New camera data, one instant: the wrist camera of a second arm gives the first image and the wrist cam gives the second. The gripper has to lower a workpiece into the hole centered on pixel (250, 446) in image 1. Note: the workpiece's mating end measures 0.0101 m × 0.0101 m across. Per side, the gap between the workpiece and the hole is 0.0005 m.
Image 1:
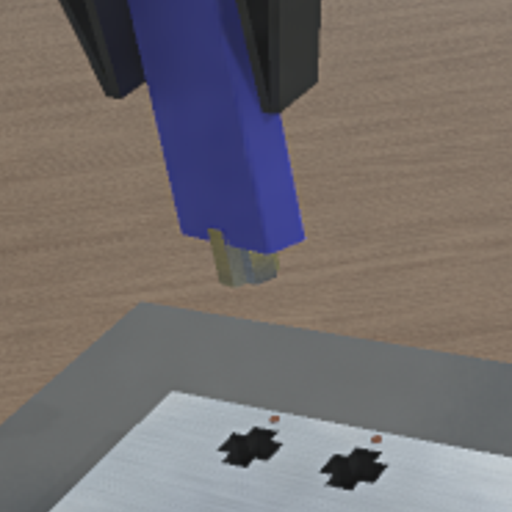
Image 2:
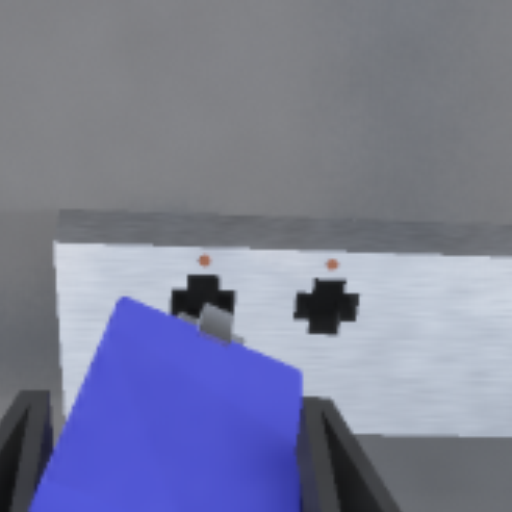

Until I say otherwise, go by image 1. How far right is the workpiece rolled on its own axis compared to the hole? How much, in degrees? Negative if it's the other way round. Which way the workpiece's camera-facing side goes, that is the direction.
-20
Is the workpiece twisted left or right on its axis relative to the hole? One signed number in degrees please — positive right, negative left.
-20
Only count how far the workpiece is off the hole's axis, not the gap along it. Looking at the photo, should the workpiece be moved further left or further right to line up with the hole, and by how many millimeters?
Further left, 7 mm
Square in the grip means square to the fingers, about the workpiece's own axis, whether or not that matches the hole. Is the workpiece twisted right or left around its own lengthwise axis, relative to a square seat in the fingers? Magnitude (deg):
Left, 20 deg
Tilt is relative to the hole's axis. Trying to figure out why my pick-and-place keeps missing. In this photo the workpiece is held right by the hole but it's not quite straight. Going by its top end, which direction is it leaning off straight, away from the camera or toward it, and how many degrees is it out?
Away from the camera, 11°
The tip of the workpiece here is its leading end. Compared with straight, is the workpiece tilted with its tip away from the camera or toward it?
It's tilted with its tip toward the camera.
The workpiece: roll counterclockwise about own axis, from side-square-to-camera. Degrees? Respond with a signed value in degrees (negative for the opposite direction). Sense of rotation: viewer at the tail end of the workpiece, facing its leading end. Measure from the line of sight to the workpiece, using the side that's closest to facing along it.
32
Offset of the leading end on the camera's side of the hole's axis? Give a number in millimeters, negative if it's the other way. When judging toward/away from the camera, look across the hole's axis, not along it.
-9
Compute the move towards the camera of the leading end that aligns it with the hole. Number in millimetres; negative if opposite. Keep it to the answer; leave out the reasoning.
9
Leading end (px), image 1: [250, 277]
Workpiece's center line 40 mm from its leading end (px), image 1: [202, 55]
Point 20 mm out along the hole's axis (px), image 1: [227, 356]
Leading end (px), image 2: [207, 337]
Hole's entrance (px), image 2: [202, 303]
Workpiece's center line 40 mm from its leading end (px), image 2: [178, 476]
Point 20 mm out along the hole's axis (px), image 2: [205, 369]
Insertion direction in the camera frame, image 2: [-0.04, -0.68, 0.73]
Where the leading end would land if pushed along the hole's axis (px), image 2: [202, 242]
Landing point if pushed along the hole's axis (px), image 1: [281, 409]
